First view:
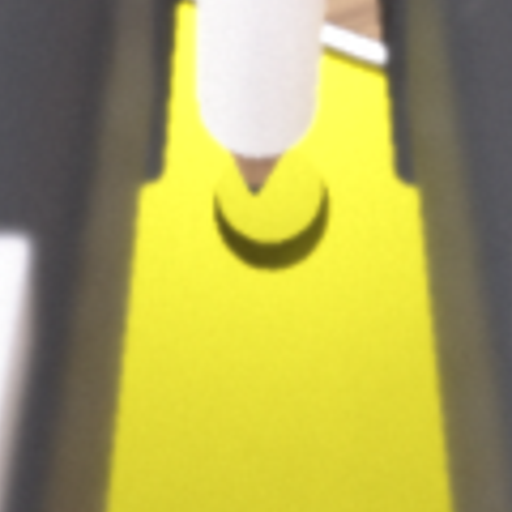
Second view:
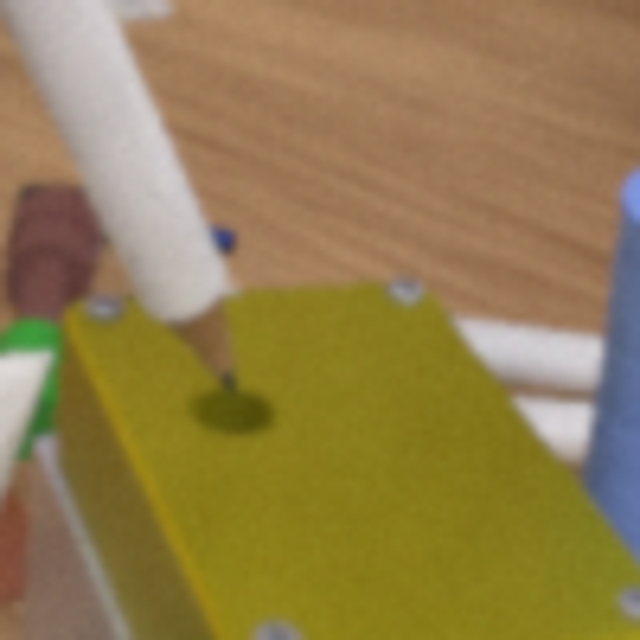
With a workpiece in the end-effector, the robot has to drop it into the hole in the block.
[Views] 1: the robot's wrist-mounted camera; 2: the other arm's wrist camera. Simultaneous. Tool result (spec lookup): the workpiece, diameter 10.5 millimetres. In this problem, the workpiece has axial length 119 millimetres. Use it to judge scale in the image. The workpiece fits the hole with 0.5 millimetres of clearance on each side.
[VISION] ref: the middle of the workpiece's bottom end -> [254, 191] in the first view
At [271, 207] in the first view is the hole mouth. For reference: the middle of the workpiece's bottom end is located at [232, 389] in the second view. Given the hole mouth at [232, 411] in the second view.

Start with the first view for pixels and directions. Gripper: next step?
Tilt the workpiece's tail end 30° toward the bottom of the picture, pivoting on its leading end. Shift the workpiece 1.7 mm to the right and 2.0 mm toward the bottom of the picture. Then guide it straight in.
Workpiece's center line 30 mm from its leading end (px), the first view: [261, 37]
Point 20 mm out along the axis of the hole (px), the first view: [273, 235]
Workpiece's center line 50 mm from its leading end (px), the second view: [90, 88]
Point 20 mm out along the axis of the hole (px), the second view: [251, 270]
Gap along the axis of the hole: 4.7 mm
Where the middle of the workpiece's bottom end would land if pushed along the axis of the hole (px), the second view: [228, 421]
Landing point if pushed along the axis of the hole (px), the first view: [254, 185]
